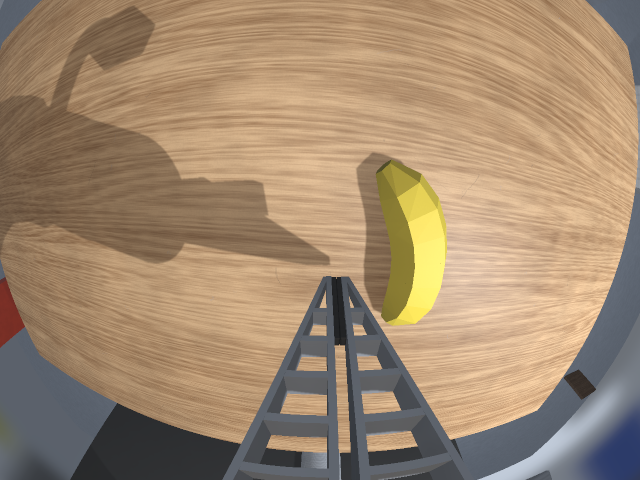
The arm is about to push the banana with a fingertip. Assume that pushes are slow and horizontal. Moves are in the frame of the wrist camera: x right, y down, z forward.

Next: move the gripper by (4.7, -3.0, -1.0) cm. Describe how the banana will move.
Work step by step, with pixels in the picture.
The push goes from (335, 280) to (432, 219).
In the picture, it goes mostly right.
The center of mass is at (413, 254).
The push's line passes above the center of mass.
Pushing right, above the center of mass, turns it clockwise.
Answer: It slides, and turns clockwise by about 40° (seen from above).
